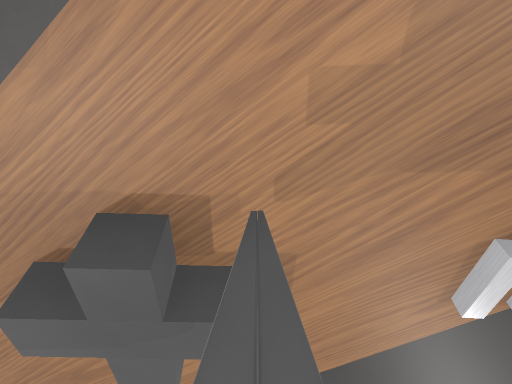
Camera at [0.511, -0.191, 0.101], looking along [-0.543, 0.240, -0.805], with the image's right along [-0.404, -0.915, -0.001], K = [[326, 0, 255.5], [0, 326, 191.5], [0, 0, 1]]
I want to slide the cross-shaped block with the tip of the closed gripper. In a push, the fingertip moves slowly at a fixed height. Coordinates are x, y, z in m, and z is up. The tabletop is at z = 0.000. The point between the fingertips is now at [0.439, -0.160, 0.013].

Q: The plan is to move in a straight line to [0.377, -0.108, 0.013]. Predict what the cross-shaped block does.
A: It slides, and turns clockwise by about 40° (seen from above).
